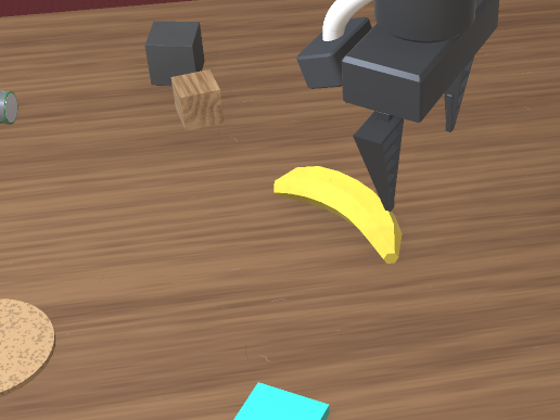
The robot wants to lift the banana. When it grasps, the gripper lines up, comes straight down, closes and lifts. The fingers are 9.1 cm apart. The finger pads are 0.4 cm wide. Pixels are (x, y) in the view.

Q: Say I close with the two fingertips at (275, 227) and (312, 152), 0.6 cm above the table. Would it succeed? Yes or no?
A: Yes
